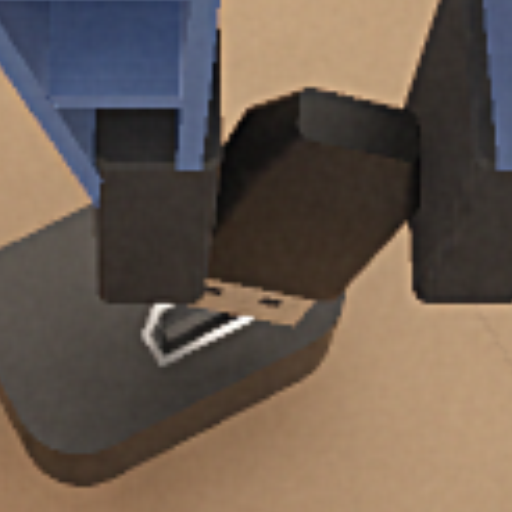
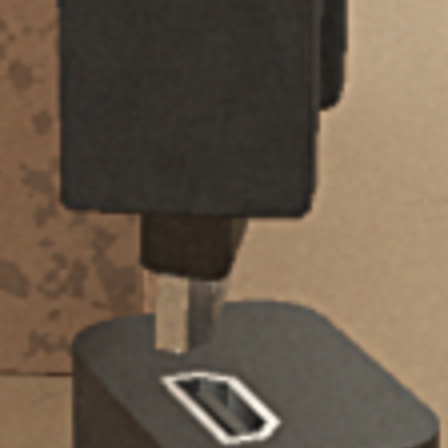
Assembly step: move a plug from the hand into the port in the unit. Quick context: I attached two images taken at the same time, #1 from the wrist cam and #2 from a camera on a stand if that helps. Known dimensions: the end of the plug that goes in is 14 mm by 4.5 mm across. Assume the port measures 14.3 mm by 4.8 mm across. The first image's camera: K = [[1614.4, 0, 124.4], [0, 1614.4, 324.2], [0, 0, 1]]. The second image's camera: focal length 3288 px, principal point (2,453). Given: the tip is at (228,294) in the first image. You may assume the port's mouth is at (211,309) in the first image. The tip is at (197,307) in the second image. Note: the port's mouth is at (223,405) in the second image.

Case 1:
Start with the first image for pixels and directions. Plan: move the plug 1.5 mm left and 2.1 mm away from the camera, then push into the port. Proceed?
Not yet. Tilt the plug's upper end 14.9° left and 6.7° towards the camera, pivoting on its tip. Roll it 33.5° counterclockwise, as seen from its upper end. Then make that move, and push it straight in.
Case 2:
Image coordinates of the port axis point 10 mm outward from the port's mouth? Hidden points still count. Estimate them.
(216,273)
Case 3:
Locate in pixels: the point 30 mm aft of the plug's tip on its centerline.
(343,145)
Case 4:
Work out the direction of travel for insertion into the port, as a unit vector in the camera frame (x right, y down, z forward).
[0.00, 0.35, 0.94]
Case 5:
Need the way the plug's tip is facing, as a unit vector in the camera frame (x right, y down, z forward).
[-0.27, 0.41, 0.87]
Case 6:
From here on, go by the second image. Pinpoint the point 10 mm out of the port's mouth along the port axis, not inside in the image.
(224,304)
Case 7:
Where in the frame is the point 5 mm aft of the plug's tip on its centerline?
(199,263)
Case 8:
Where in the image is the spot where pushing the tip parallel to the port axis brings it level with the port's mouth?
(197,409)
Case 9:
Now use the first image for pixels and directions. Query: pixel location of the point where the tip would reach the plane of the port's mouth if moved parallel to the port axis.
(222,329)
